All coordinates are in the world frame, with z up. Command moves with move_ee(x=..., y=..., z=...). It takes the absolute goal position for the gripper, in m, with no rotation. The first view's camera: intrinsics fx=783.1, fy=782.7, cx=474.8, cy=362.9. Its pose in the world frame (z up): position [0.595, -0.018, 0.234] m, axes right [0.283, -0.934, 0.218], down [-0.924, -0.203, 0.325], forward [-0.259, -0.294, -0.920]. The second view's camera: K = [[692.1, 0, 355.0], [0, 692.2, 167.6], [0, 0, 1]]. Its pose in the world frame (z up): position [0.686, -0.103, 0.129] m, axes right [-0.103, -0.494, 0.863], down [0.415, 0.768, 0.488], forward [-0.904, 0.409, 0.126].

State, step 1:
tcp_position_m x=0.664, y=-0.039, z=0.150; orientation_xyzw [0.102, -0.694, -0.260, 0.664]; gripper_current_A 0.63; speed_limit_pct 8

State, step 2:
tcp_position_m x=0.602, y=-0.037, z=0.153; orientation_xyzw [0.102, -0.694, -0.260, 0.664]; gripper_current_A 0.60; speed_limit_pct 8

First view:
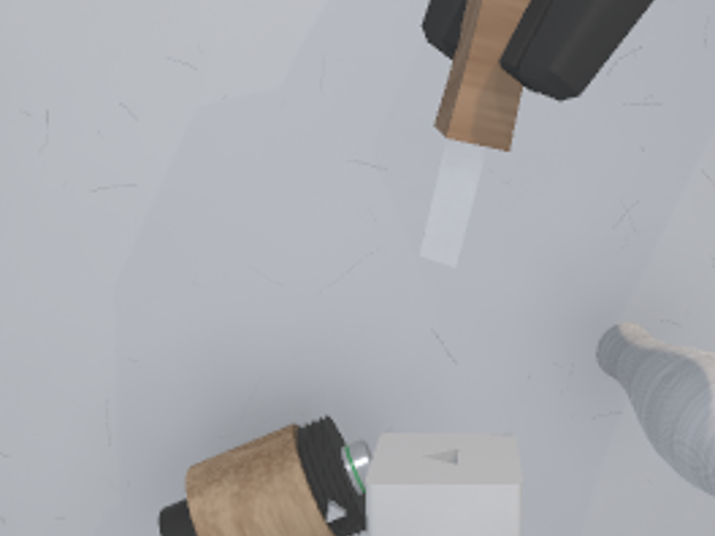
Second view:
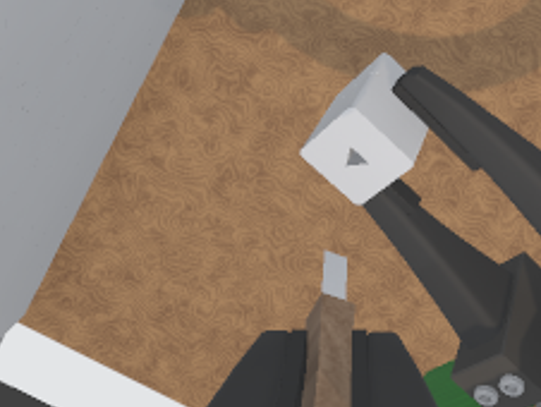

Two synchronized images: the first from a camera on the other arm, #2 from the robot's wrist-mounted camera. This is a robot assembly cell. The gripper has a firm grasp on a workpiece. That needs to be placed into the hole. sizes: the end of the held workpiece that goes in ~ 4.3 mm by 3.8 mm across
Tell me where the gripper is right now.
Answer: x=0.602, y=-0.037, z=0.153

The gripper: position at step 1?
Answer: x=0.664, y=-0.039, z=0.150

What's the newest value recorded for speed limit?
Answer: 8%
